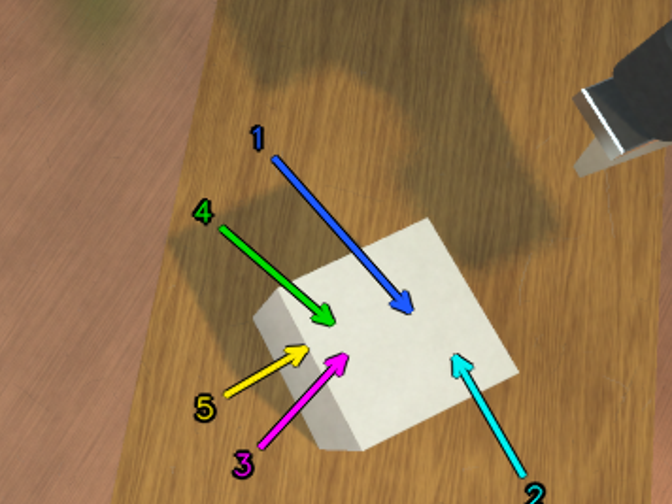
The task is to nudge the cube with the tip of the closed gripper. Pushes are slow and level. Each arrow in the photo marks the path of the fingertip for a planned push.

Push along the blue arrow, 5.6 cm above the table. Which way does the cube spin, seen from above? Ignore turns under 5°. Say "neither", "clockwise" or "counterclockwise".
clockwise
